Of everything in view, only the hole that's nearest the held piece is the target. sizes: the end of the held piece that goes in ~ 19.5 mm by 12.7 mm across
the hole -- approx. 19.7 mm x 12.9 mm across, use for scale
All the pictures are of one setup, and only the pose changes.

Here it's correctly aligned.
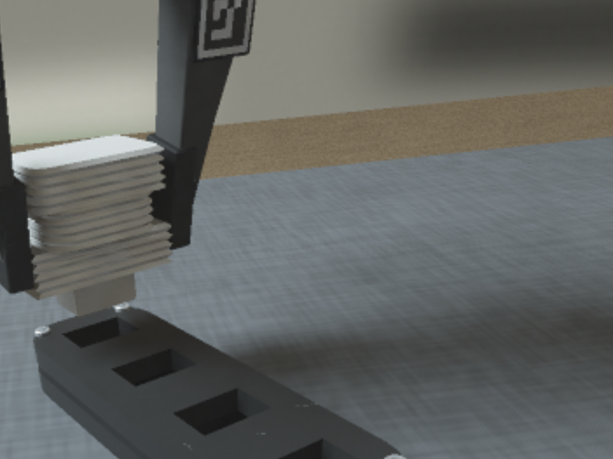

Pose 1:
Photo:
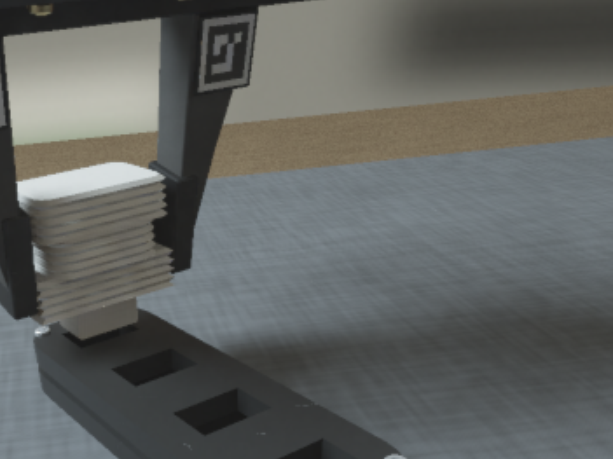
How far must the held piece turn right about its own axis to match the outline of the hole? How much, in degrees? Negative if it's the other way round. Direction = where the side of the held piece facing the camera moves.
0.0

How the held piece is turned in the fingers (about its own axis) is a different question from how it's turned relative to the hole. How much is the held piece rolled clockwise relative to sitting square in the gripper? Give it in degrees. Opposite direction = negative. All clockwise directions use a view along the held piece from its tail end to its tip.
0.0

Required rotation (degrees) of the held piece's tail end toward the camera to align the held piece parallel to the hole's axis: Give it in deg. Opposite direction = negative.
-0.3

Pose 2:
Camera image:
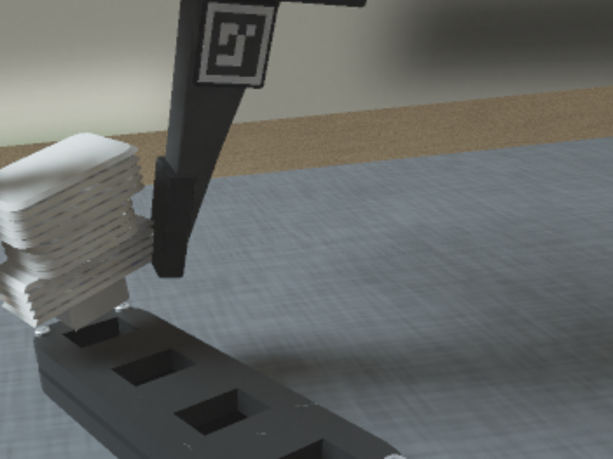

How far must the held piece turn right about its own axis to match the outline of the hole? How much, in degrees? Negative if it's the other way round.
-5.0

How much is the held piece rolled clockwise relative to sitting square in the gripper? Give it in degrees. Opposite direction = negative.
-25.2

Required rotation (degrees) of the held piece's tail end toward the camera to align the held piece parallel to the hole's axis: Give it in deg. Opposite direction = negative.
-8.4

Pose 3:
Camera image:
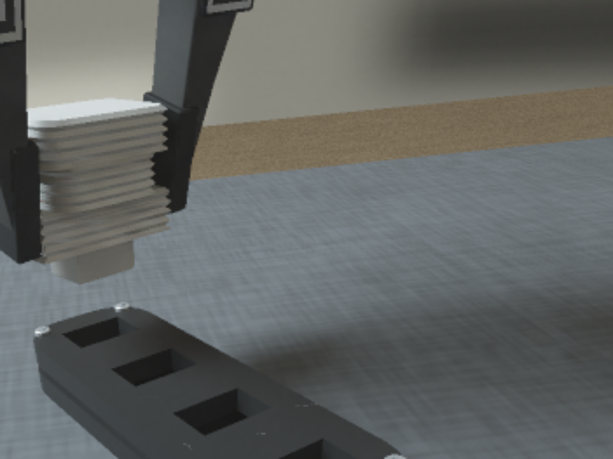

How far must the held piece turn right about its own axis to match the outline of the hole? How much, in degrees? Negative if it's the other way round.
-8.9

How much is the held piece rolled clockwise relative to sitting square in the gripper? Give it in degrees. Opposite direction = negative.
0.0

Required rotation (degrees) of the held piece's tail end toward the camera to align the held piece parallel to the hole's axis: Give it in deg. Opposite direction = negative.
+0.9

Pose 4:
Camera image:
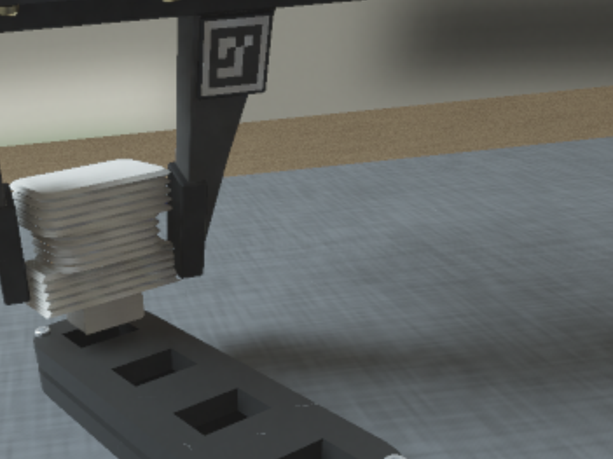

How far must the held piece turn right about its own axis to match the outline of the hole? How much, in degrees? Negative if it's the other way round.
+1.0

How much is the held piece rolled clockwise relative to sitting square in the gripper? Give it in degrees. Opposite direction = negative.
-17.5

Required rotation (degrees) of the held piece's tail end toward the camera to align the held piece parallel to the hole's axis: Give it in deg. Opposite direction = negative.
+1.3
